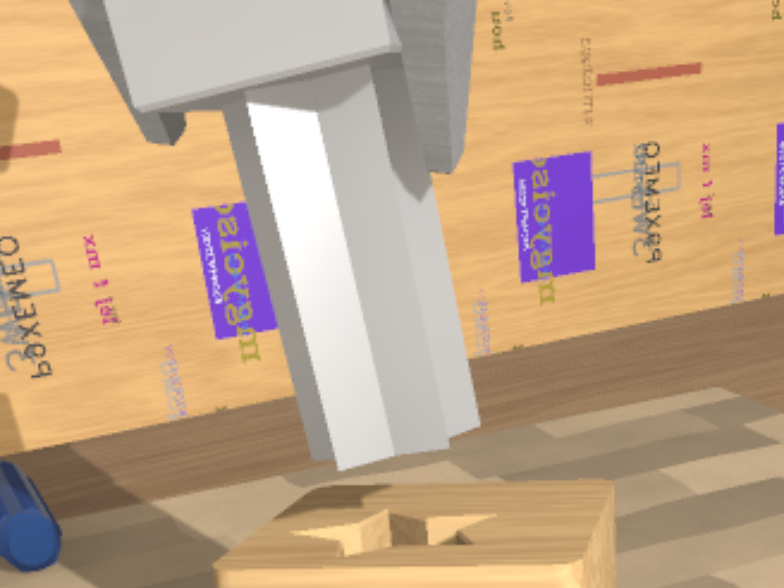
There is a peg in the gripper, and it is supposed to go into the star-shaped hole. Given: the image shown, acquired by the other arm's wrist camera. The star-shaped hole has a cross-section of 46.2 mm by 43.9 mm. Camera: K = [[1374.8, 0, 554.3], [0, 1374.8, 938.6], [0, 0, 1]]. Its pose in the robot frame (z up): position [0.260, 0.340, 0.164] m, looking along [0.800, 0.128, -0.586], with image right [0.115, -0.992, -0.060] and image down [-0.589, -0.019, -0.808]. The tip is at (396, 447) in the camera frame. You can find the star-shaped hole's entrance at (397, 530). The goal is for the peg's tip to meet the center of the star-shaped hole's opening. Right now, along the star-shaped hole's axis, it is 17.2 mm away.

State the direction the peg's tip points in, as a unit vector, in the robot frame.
[-0.10, -0.14, -0.99]
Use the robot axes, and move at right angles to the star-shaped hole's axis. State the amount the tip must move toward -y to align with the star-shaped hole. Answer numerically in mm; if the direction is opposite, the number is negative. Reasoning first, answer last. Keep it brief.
Move to the right ≈ -1.6 mm, along [0.24, -0.97, -0.03]
Move further from the camera ≈ -5.1 mm, along [0.96, 0.24, -0.12]
y: -1.6 × -0.97 + -5.1 × 0.24 = 0.3 mm
Final answer: -0.3
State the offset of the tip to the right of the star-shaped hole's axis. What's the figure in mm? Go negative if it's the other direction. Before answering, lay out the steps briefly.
Tip at (396, 447), star-shaped hole at (397, 530)
Gap along the axis ≈ 17.2 mm
Pushed straight in, it lands at (403, 525)
Its miss has a component of 6.9 px to the right
Scale that way ≈ 4.36 px/mm
Offset = 6.9 / 4.36 = 1.6 mm
Final answer: 1.6
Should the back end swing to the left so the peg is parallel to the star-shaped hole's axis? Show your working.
Tip at (396, 447)
50 mm back along its center line: (339, 200)
If it were straight, that would be at (371, 195)
The difference has a component of 32.5 px to the left
At about 4.83 px/mm, that's 32.5 / 4.83 = 6.7 mm
Its back end leans asin(6.7 / 50) = 8° that way, so its tip points to the right
Final answer: no
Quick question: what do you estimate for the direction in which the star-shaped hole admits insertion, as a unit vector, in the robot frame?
[-0.12, 0.00, -0.99]
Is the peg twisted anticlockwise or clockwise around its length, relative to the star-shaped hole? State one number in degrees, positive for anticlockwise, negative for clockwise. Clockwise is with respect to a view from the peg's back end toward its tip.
-6
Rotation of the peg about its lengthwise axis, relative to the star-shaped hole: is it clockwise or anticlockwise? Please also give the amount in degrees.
clockwise, 6 degrees
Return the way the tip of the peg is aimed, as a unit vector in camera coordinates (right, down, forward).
[0.18, 0.86, 0.48]
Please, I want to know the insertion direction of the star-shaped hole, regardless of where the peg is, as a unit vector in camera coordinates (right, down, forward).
[0.05, 0.87, 0.49]
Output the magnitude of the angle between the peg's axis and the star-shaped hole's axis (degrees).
8 degrees
